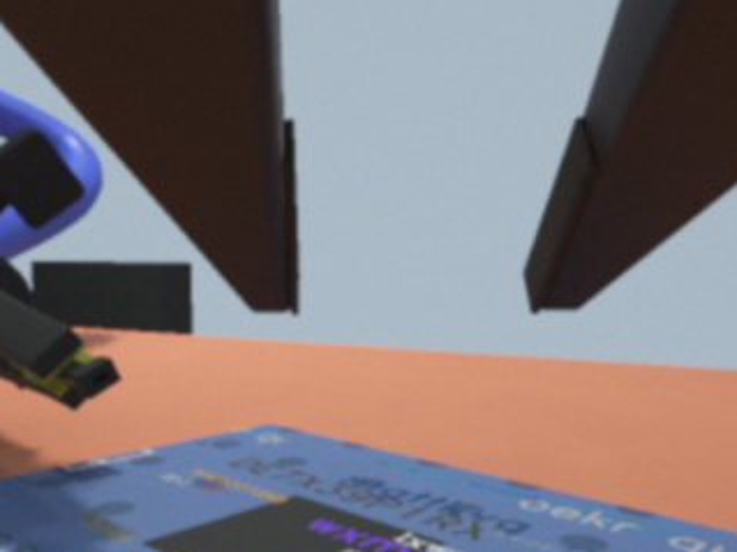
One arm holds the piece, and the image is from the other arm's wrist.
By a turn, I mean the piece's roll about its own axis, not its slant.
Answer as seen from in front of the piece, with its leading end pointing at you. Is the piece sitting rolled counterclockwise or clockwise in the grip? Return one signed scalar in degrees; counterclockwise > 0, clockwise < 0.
-15

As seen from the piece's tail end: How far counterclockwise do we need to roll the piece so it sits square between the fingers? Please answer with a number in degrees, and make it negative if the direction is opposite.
-15

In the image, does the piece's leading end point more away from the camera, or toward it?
toward

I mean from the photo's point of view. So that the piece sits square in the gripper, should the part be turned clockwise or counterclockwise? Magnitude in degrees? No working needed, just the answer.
counterclockwise, 15°

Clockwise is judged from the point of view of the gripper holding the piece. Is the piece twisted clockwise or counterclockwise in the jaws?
counterclockwise
